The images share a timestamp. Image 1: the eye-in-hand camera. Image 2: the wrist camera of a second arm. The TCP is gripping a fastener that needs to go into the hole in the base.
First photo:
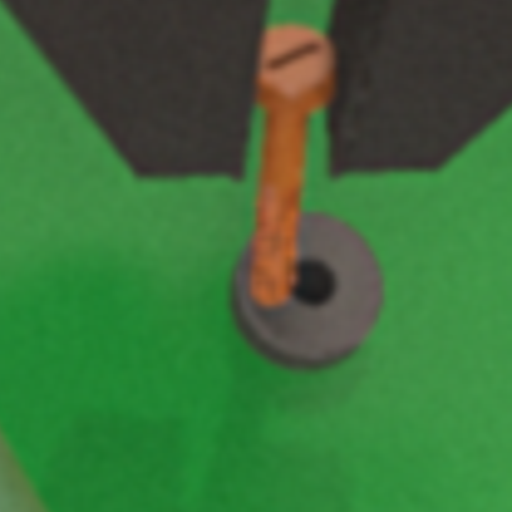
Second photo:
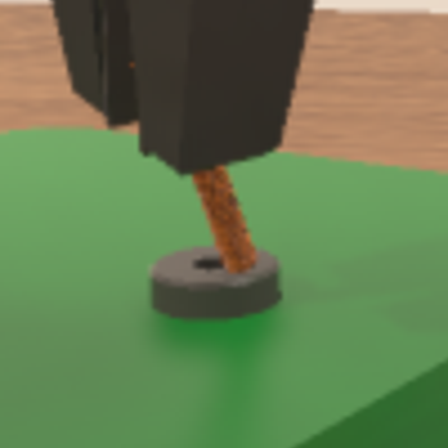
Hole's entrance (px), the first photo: (312, 282)
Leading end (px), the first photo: (270, 289)
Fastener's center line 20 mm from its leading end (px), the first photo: (290, 74)
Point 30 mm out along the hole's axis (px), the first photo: (440, 87)
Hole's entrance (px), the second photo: (214, 263)
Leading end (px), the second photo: (241, 263)
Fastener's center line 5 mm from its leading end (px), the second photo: (224, 216)
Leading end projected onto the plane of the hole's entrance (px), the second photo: (241, 270)
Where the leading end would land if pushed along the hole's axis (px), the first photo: (268, 293)
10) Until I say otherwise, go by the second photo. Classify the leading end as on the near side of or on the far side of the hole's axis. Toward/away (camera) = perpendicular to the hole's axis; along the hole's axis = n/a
Near side
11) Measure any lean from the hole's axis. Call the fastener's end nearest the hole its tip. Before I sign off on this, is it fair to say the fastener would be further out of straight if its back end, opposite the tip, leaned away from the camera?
No
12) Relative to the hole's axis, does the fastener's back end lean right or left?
Left
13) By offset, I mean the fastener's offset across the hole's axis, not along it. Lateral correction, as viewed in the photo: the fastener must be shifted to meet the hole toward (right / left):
Left
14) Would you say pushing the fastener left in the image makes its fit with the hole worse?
No
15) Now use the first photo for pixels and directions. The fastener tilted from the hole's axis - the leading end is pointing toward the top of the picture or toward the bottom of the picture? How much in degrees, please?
Down, 19°
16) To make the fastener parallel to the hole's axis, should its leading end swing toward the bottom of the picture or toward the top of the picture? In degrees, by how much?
Up, 19°
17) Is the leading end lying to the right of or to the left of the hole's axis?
Left
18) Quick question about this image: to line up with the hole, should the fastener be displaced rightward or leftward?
It should be displaced rightward.
